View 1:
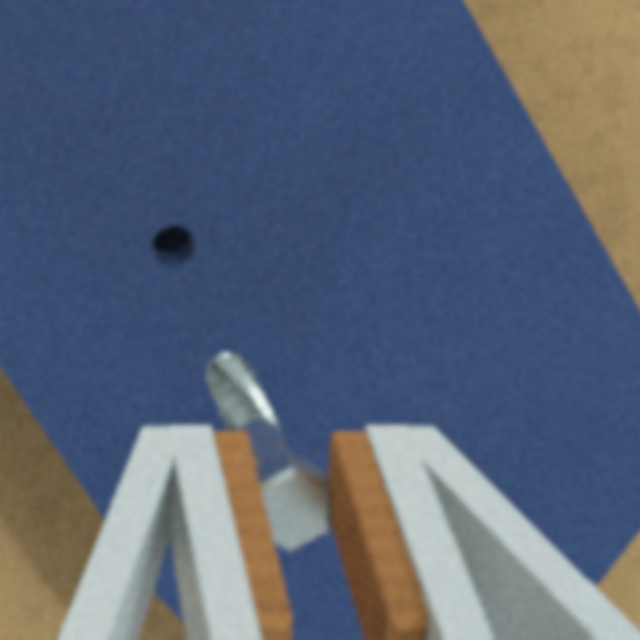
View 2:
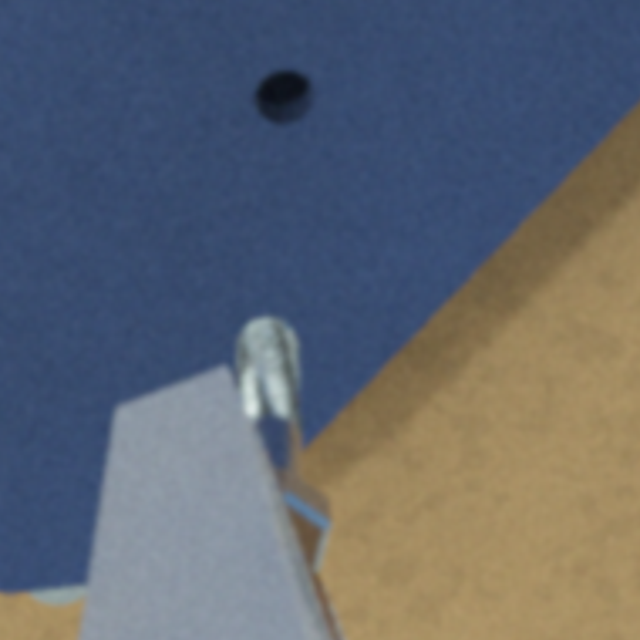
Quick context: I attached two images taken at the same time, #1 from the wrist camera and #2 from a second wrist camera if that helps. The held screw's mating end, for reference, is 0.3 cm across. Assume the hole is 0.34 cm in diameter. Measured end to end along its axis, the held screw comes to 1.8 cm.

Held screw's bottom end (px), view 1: (228, 372)
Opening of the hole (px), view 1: (173, 246)
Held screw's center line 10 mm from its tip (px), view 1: (261, 446)
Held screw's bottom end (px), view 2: (267, 342)
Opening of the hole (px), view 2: (284, 97)
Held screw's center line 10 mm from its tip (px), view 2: (270, 449)
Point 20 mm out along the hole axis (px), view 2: (312, 267)
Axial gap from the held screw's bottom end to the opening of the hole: 25.3 mm
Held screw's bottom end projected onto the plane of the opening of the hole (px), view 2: (238, 118)
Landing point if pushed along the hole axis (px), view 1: (171, 211)

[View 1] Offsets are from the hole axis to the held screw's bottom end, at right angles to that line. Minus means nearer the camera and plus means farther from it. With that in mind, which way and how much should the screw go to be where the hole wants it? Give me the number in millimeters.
+2.8 mm

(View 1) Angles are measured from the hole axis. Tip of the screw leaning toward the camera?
No

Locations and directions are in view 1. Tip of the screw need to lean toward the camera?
Yes
